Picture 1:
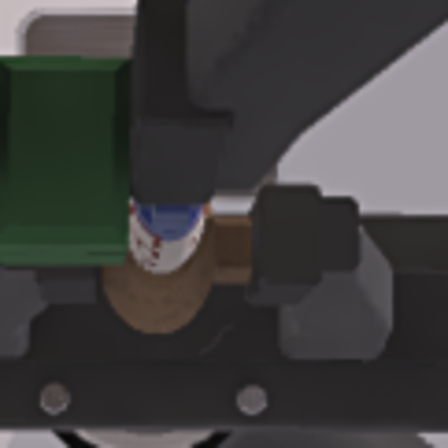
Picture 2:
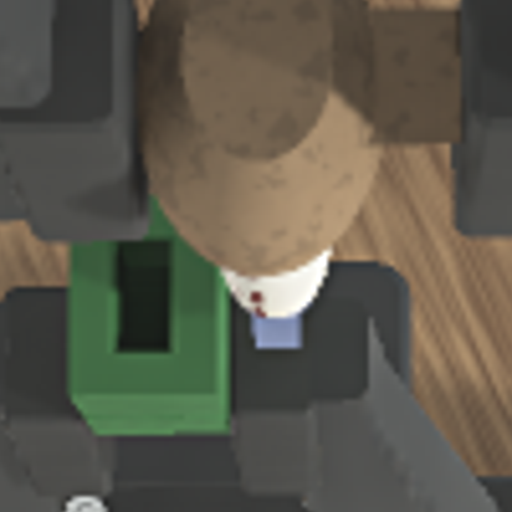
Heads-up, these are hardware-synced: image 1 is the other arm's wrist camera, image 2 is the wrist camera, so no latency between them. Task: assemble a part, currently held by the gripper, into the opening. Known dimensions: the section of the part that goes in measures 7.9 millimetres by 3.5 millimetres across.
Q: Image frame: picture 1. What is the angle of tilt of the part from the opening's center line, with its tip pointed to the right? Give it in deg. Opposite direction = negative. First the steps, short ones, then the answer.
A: Tip at (173, 175)
50 mm back along its center line: (158, 241)
If it were straight, that would be at (153, 224)
The difference has a component of 4.8 px to the right
At about 8.19 px/mm, that's 4.8 / 8.19 = 0.6 mm
Its back end leans asin(0.6 / 50) = 1° that way, so its tip points to the left
Final answer: -1

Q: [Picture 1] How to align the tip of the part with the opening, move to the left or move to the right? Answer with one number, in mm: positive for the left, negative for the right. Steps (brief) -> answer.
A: Tip at (173, 175), opening at (63, 181)
Gap along the axis ≈ 1.3 mm
Pushed straight in, it lands at (174, 173)
Its miss has a component of 110.9 px to the right
Scale that way ≈ 10.38 px/mm
Offset = 110.9 / 10.38 = 10.7 mm
Final answer: +10.7

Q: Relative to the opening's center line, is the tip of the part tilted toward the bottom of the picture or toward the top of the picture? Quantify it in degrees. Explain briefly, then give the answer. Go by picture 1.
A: Tip at (173, 175)
50 mm back along its center line: (158, 241)
If it were straight, that would be at (153, 224)
The difference has a component of 16.5 px toward the bottom of the picture
At about 8.16 px/mm, that's 16.5 / 8.16 = 2.0 mm
Its back end leans asin(2.0 / 50) = 2° that way, so its tip points toward the top of the picture
Final answer: up, 2 deg

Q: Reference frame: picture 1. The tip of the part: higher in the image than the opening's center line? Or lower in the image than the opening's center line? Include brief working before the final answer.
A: Tip at (173, 175), opening at (63, 181)
Gap along the axis ≈ 1.3 mm
Pushed straight in, it lands at (174, 173)
Its miss has a component of 8.2 px toward the top of the picture
Scale that way ≈ 10.3 px/mm
Offset = 8.2 / 10.3 = 0.8 mm
Final answer: higher
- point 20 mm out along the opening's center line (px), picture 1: (64, 203)
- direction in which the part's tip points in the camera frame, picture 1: [0.03, -0.14, -0.99]
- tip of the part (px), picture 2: (278, 299)
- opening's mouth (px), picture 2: (143, 294)
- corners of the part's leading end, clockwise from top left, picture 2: (255, 251), (299, 250), (300, 348), (256, 348)
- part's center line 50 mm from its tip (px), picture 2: (262, 115)
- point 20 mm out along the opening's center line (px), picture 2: (121, 242)
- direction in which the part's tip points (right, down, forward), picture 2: [-0.05, 0.24, 0.97]
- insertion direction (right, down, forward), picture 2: [-0.03, 0.20, 0.98]
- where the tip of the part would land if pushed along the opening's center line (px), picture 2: (278, 302)
